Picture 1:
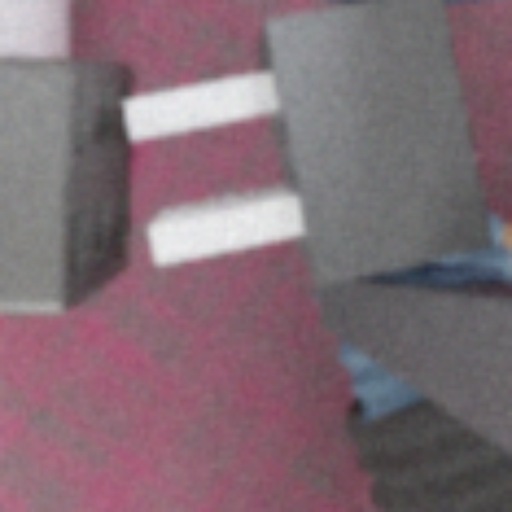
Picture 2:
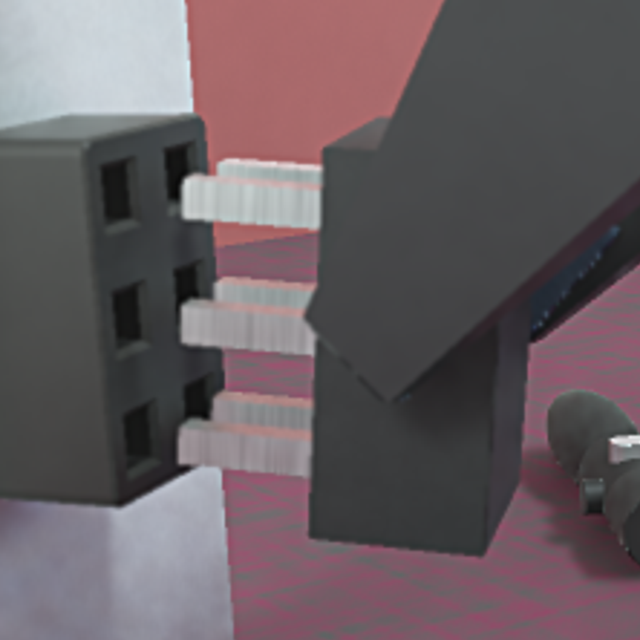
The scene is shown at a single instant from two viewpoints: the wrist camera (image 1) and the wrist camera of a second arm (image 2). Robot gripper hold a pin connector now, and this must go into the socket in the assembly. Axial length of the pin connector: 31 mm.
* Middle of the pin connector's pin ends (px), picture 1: (148, 177)
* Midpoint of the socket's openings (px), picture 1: (104, 176)
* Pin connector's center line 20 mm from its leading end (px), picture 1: (337, 138)
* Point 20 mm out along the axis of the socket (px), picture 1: (297, 180)
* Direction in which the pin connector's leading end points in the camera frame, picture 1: [-0.97, 0.19, -0.13]
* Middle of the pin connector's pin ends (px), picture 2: (203, 308)
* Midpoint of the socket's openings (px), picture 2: (162, 307)
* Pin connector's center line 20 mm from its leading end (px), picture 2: (402, 326)
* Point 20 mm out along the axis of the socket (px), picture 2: (344, 313)
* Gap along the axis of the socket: 4.6 mm
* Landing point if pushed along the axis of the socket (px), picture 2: (162, 307)
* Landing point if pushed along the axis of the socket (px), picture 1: (104, 176)

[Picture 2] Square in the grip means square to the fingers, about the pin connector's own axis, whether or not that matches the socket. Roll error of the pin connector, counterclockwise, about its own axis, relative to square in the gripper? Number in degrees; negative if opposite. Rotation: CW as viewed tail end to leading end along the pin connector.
2

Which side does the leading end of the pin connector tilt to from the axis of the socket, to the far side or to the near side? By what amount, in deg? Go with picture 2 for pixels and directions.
14 deg to the near side

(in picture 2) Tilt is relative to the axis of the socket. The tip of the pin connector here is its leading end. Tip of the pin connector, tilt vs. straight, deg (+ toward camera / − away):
14°

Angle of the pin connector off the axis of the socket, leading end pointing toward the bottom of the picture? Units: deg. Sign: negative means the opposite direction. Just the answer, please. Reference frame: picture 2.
-3

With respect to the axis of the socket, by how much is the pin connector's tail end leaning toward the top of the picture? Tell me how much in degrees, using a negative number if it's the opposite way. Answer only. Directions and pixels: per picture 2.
-3
